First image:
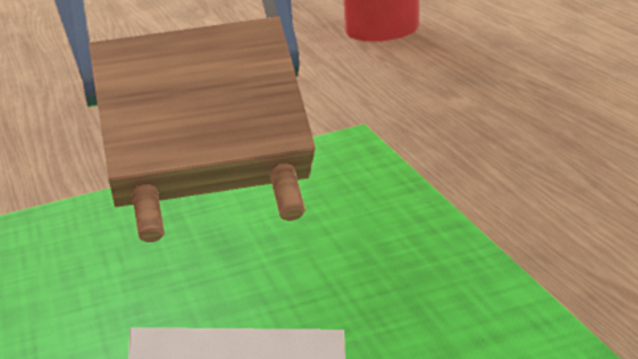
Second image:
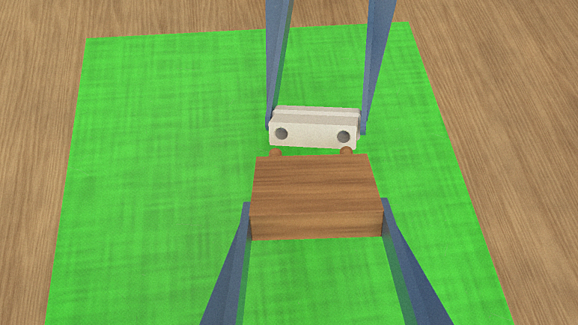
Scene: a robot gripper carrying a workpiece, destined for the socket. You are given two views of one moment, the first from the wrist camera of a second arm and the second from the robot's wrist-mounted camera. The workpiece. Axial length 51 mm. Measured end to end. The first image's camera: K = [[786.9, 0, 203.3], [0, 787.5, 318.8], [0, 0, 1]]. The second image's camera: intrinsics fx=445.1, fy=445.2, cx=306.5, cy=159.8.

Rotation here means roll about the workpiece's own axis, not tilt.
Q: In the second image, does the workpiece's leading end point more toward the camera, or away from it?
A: away
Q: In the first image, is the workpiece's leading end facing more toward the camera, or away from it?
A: toward
